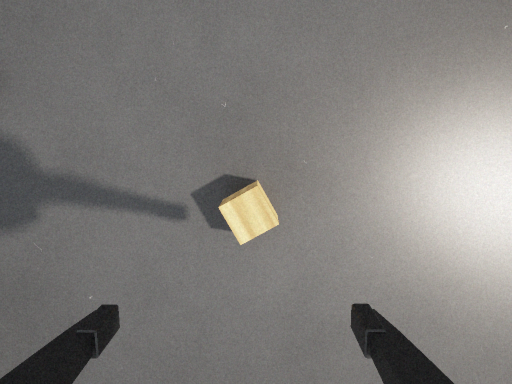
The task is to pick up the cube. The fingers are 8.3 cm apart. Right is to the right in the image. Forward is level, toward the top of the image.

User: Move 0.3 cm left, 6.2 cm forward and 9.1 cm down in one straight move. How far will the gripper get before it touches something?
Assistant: All the way
